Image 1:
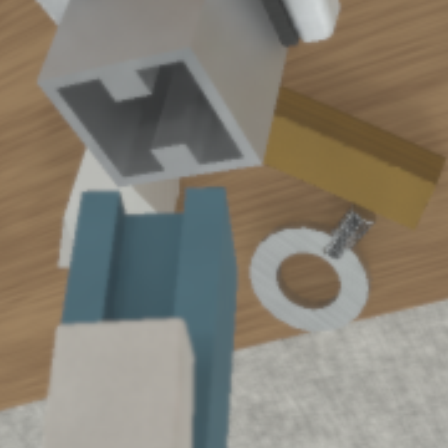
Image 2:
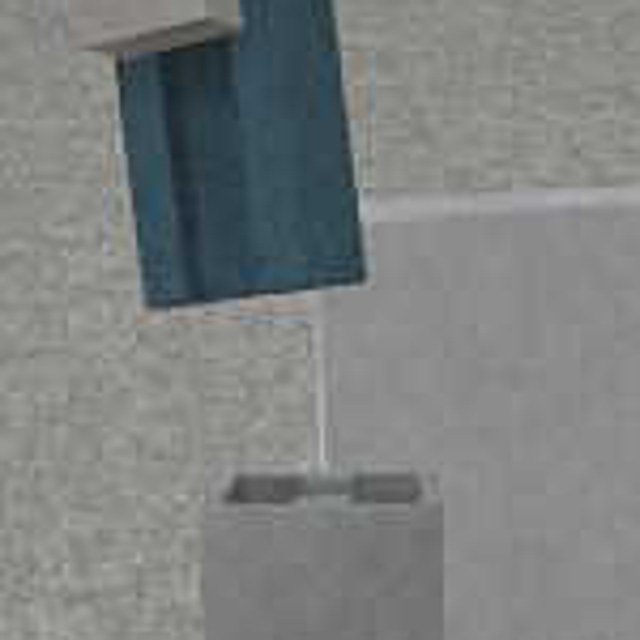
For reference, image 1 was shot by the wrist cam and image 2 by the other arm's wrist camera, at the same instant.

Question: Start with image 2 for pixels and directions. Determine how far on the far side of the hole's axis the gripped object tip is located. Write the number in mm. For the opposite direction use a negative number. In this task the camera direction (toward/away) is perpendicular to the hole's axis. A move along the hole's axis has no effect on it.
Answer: 0.4

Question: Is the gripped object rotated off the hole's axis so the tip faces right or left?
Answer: right

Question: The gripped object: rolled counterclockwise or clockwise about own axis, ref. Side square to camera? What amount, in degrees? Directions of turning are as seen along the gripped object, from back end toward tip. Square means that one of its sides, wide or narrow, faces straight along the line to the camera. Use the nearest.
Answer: clockwise, 23.1°

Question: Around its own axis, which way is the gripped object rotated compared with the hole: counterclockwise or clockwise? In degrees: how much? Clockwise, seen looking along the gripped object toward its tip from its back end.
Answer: clockwise, 18.8°

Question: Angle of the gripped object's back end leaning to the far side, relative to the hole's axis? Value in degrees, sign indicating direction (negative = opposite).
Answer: 2.1

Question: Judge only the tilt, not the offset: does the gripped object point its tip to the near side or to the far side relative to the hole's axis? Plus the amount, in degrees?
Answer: near side, 2.1°

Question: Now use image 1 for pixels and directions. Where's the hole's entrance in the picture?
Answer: (150, 122)

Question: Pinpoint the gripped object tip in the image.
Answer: (163, 230)

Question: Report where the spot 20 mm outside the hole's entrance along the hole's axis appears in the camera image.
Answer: (111, 259)

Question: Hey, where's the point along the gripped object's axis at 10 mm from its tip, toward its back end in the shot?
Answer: (155, 307)

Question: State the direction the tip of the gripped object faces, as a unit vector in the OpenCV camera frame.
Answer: [0.05, -0.90, 0.43]

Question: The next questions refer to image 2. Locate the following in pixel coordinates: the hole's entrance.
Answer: (325, 488)

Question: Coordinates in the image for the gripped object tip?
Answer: (259, 296)

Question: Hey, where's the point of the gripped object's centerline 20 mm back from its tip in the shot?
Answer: (231, 69)

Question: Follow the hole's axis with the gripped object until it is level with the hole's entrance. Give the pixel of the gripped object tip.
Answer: (261, 488)

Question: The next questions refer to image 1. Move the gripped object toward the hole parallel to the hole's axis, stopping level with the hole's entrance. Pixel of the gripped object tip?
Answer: (194, 115)
